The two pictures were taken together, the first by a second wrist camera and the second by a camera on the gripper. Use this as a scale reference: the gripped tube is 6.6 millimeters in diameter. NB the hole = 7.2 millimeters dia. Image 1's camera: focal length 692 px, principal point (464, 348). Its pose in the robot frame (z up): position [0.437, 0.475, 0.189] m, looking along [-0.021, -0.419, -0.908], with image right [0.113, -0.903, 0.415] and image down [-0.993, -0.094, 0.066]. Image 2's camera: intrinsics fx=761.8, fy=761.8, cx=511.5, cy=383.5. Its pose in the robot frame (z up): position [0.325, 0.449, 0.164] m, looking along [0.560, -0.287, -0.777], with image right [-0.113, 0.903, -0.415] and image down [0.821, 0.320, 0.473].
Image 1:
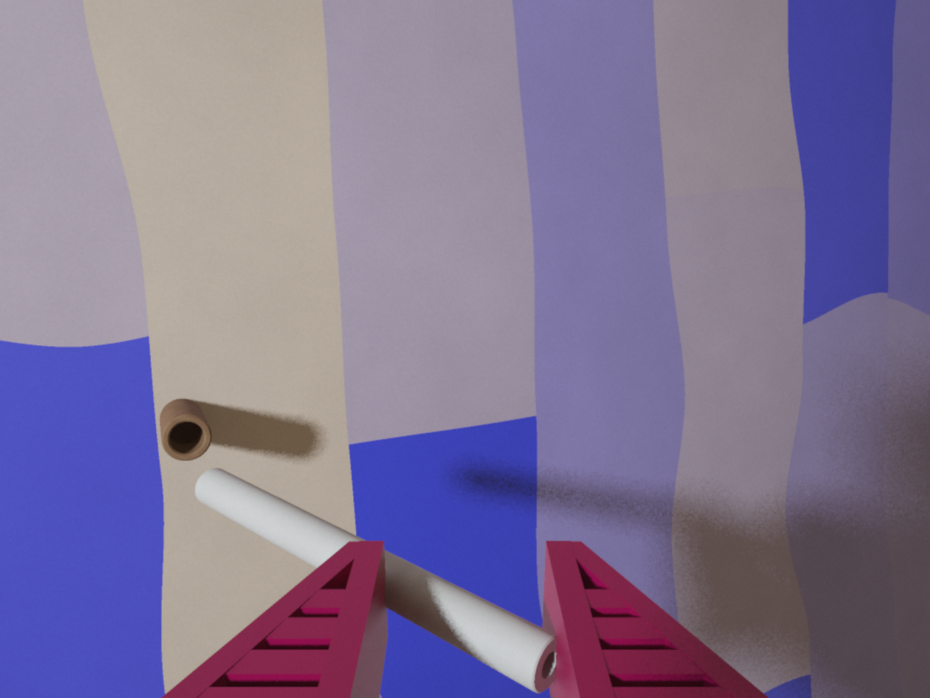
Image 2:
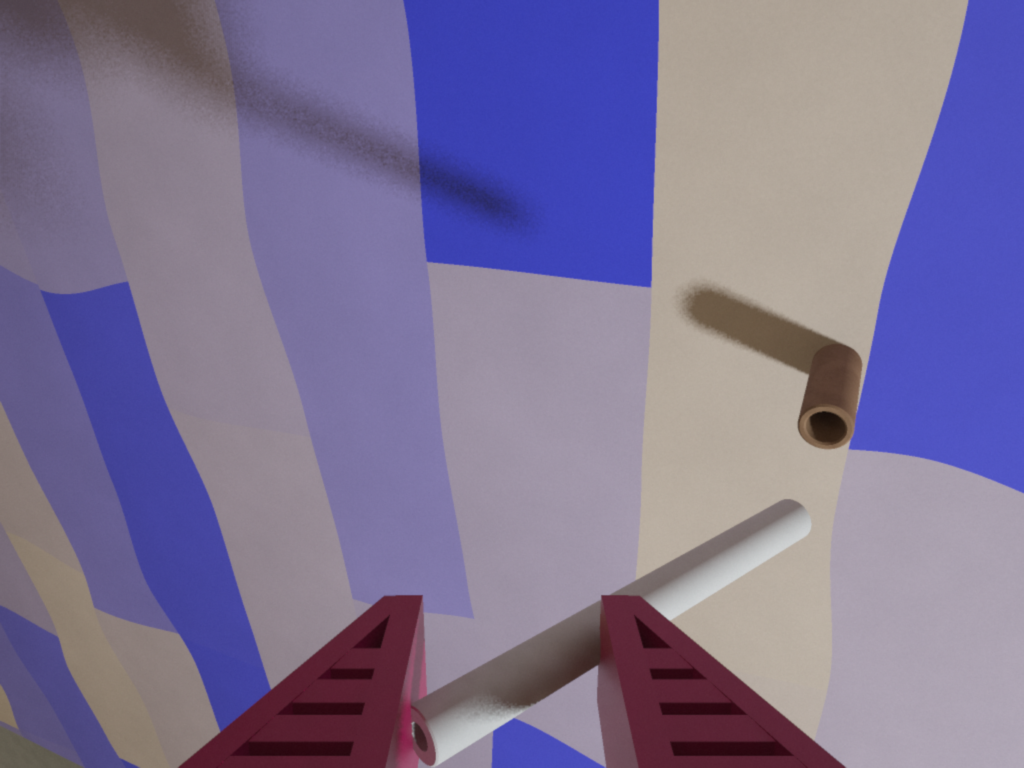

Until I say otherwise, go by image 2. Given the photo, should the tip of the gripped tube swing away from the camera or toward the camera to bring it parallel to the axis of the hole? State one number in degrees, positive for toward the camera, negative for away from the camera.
9
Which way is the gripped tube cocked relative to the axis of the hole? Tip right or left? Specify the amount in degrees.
right, 26°
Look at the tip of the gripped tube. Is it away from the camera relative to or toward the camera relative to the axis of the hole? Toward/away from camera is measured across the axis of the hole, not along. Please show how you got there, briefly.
Tip at (792, 518), hole at (825, 428)
Gap along the axis ≈ 33.3 mm
Pushed straight in, it lands at (814, 413)
Its miss has a component of 12.1 px toward the camera
Scale that way ≈ 4.4 px/mm
Offset = 12.1 / 4.4 = 2.7 mm
Answer: toward
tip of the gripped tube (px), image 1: (212, 485)
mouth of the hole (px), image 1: (187, 438)
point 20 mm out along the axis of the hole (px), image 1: (192, 457)
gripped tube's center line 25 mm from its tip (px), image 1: (300, 532)
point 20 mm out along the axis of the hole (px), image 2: (814, 487)
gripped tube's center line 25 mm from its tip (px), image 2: (693, 576)
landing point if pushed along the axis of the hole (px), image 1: (199, 448)
